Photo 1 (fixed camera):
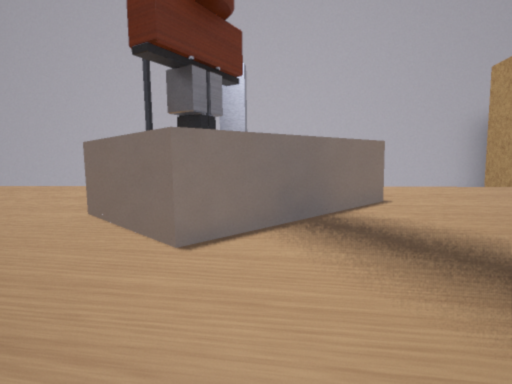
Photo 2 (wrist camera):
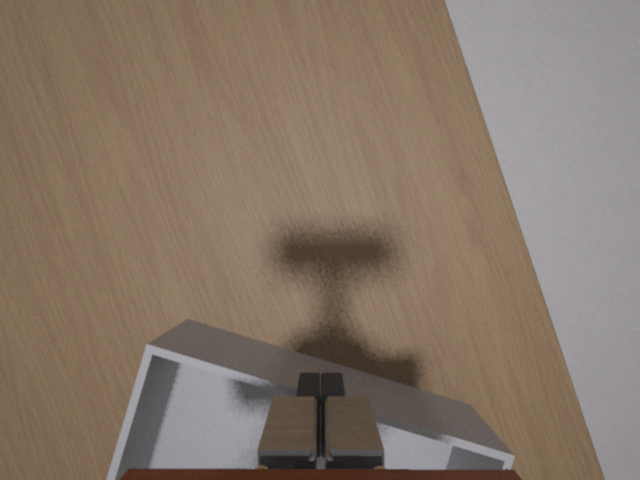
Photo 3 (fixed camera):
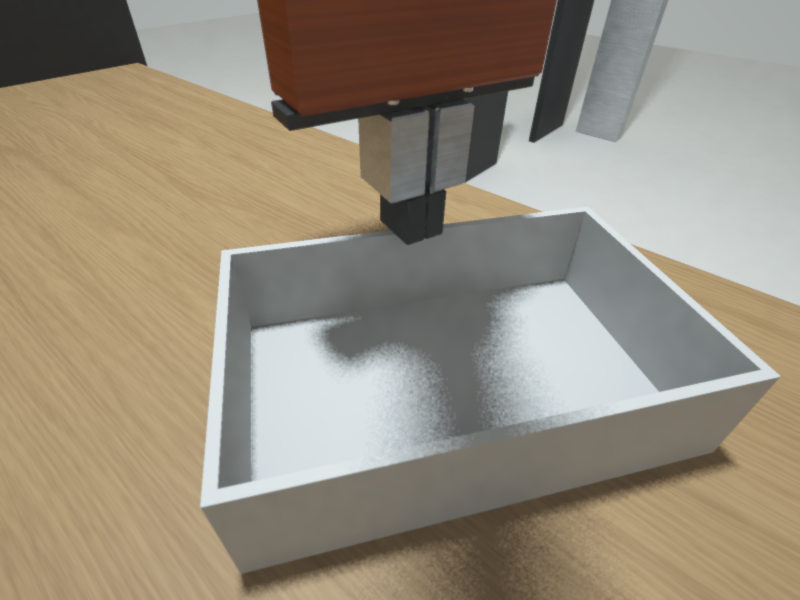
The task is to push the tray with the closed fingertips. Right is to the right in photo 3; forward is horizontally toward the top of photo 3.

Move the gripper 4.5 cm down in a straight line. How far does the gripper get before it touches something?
About 0.1 cm
